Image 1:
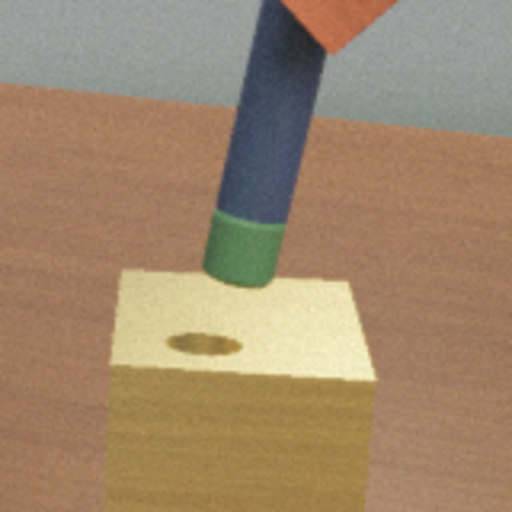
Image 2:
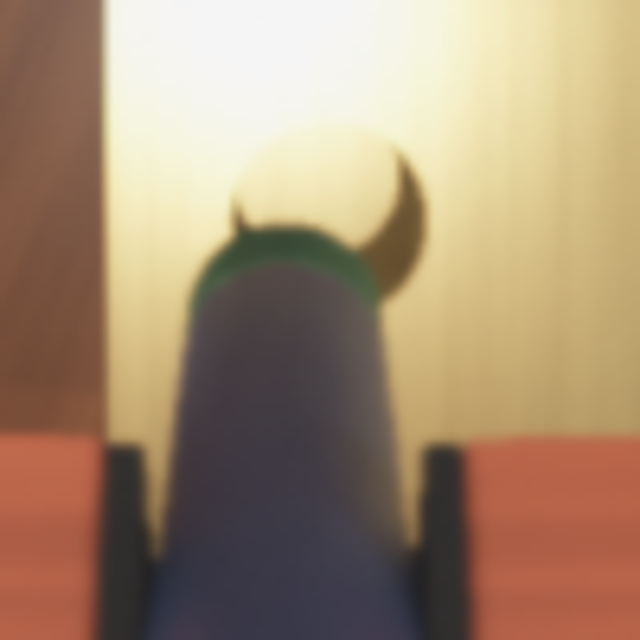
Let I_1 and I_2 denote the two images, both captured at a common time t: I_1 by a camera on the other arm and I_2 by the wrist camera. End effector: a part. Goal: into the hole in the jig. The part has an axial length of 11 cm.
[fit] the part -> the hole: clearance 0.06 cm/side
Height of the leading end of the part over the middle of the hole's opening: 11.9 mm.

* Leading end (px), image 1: [235, 279]
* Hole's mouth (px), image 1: [203, 344]
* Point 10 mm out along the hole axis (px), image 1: [207, 284]
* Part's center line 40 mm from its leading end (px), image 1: [293, 32]
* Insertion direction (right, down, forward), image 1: [-0.02, 0.97, 0.25]
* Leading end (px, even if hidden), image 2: [283, 310]
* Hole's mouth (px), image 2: [329, 221]
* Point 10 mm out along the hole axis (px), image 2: [333, 234]
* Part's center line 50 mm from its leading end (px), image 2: [283, 618]
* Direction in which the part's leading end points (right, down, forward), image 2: [0.00, -0.10, 1.00]
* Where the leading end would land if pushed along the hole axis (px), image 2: [282, 289]
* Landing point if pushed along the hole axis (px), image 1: [231, 351]
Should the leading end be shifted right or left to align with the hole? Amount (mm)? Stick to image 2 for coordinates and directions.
Right, 3 mm
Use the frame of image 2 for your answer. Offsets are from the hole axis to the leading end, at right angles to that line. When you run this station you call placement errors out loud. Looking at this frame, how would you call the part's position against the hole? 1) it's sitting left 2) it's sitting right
1
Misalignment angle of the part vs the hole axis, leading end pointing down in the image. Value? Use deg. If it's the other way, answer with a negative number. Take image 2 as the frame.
-8.9
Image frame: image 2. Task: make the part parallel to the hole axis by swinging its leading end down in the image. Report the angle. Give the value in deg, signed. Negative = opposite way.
8.9
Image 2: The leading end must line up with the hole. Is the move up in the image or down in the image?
Up
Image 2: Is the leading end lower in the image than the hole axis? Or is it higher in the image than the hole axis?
Lower
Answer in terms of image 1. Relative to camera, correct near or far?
Far
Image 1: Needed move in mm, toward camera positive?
-3 mm
